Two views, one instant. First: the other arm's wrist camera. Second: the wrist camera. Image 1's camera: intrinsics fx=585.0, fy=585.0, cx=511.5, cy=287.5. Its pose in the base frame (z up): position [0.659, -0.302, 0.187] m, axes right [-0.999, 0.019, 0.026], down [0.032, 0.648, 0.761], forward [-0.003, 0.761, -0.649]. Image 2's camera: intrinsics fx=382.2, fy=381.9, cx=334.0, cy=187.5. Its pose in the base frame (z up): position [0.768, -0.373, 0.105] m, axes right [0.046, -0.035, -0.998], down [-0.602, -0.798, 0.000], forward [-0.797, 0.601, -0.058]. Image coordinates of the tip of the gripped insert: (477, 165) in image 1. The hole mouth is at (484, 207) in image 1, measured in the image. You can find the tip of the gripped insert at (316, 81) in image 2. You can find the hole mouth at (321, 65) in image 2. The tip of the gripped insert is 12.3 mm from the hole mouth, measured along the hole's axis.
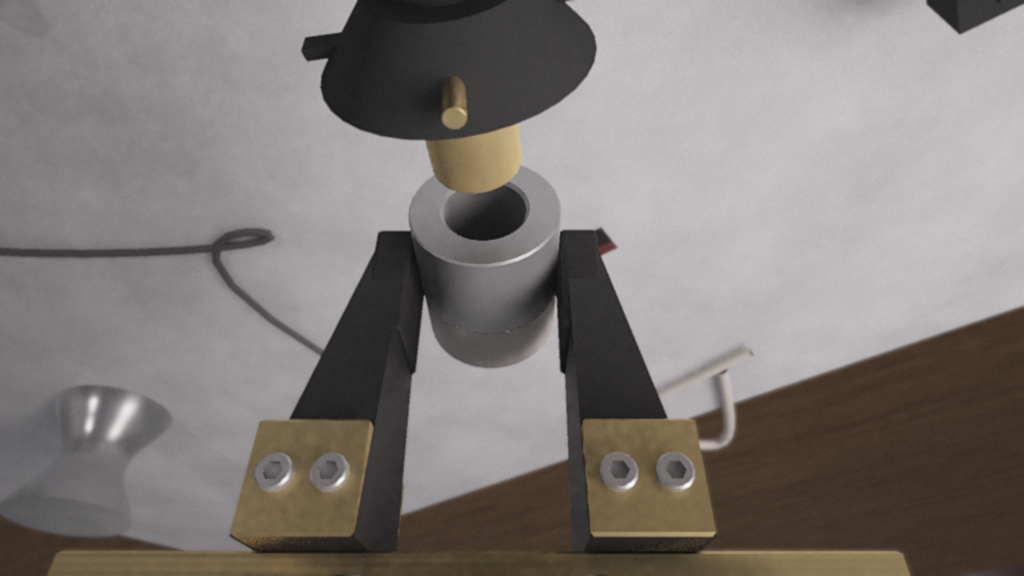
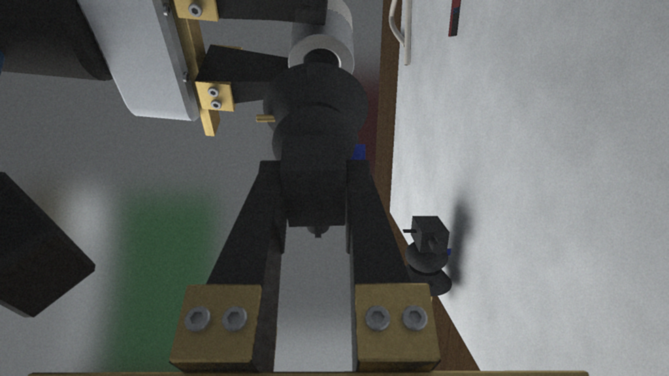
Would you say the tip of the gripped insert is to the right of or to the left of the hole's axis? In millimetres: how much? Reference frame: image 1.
1 mm left
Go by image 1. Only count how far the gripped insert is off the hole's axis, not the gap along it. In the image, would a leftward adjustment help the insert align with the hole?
No
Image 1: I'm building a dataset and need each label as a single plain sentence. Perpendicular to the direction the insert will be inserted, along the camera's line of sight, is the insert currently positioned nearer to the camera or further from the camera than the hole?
It is positioned nearer to the camera.
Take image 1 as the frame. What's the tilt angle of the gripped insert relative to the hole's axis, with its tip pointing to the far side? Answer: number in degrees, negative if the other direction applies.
-2
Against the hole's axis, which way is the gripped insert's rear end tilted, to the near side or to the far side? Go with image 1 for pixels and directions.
Far side
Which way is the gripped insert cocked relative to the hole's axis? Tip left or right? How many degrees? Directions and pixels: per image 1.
5° right
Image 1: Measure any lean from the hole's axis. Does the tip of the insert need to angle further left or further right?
Further left
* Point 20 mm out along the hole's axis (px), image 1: (478, 121)
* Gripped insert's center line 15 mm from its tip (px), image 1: (463, 89)
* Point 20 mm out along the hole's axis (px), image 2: (320, 93)
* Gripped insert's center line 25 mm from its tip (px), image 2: (315, 116)
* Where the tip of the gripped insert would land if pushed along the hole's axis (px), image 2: (316, 64)
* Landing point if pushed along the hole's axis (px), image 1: (481, 215)
